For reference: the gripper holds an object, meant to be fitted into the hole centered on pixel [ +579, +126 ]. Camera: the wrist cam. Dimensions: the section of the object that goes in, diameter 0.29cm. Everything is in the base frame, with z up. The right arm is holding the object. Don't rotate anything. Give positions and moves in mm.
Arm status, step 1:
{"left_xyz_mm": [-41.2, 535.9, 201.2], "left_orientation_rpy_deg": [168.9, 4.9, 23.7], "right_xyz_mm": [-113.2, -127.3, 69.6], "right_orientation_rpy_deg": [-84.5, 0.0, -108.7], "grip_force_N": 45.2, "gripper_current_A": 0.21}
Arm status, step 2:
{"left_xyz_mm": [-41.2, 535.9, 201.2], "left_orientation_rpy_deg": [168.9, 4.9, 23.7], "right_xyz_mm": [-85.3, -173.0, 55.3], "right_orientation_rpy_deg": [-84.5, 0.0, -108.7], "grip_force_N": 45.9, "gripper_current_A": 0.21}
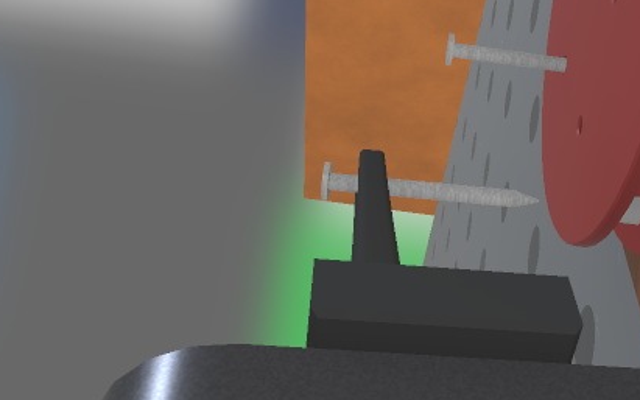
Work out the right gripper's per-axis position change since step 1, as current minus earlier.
[27.9, -45.7, -14.3]
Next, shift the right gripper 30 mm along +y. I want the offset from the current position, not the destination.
[0.0, 30.0, 0.0]
